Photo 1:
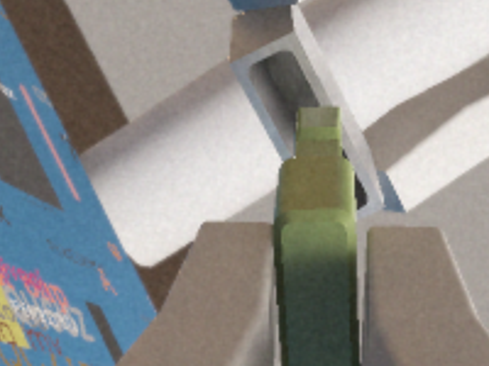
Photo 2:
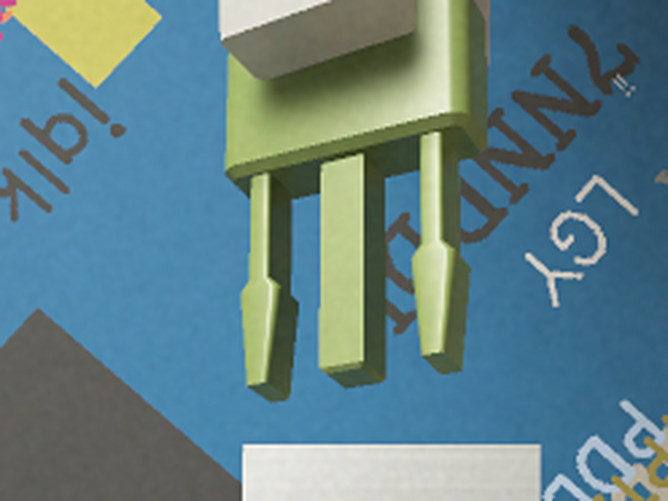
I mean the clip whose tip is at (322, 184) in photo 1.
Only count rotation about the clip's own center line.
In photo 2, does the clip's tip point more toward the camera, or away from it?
toward
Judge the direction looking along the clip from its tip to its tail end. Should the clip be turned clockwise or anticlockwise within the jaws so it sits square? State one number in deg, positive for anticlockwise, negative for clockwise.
4
